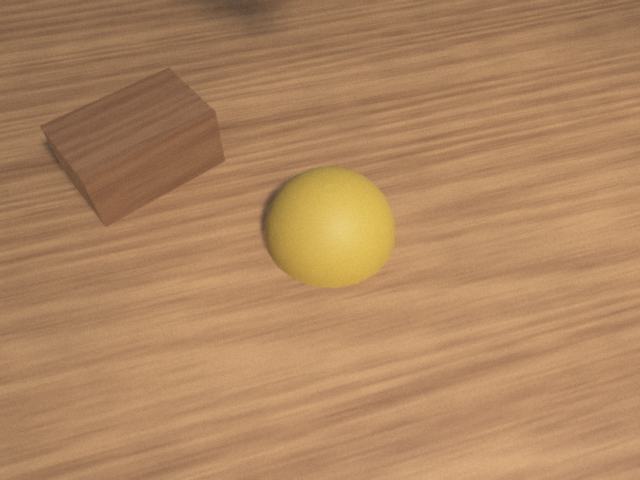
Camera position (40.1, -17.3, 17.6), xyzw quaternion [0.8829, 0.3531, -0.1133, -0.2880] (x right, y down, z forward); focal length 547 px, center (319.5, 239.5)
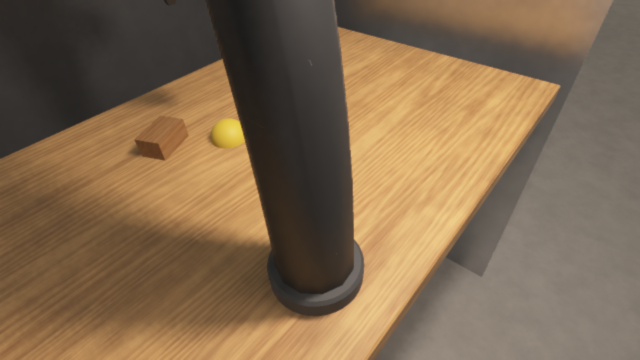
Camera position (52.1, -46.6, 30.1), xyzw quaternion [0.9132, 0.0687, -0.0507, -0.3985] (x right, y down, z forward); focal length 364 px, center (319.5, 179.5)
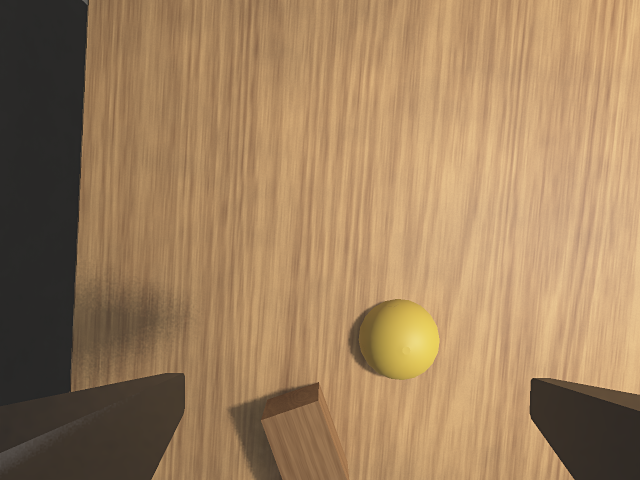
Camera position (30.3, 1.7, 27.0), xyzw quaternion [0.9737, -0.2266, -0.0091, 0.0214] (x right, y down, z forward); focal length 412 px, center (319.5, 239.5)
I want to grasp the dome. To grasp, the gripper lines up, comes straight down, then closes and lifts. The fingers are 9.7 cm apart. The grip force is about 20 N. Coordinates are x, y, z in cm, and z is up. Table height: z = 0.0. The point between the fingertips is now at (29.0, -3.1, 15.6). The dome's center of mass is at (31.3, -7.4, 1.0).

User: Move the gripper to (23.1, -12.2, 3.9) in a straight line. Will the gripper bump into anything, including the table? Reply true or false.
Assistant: false
